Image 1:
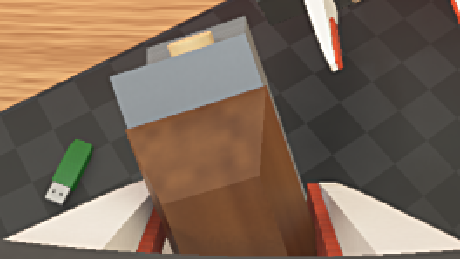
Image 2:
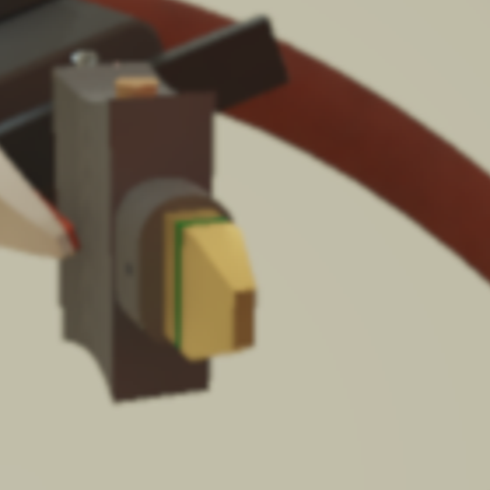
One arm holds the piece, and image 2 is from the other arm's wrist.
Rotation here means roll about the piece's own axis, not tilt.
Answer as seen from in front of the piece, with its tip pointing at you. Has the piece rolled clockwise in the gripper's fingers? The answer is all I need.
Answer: yes
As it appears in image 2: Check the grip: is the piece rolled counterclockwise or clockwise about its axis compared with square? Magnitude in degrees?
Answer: clockwise, 20 degrees
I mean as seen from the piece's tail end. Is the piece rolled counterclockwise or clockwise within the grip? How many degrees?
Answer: counterclockwise, 20 degrees
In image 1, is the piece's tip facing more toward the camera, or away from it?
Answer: away
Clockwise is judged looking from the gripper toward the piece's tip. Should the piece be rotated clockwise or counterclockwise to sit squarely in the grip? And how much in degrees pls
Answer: clockwise, 20 degrees
